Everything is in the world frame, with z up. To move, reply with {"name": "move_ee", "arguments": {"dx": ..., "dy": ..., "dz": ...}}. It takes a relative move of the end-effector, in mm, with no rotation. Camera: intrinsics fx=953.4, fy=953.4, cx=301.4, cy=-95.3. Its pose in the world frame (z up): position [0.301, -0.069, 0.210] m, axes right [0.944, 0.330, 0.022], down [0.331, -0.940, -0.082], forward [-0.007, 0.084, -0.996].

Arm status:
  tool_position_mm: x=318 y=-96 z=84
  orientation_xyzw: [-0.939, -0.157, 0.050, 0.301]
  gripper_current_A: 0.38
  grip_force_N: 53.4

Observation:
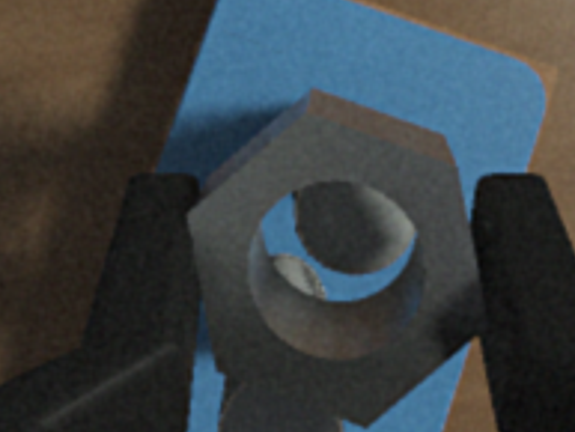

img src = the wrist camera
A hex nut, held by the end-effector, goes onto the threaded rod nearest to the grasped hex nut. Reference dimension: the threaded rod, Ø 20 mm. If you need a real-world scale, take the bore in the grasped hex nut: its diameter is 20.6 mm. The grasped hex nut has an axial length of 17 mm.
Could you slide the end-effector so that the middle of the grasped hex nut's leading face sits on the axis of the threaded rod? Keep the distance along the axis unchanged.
{"name": "move_ee", "arguments": {"dx": 5, "dy": -2, "dz": 0}}

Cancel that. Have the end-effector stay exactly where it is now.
{"name": "move_ee", "arguments": {"dx": 0, "dy": 0, "dz": 0}}
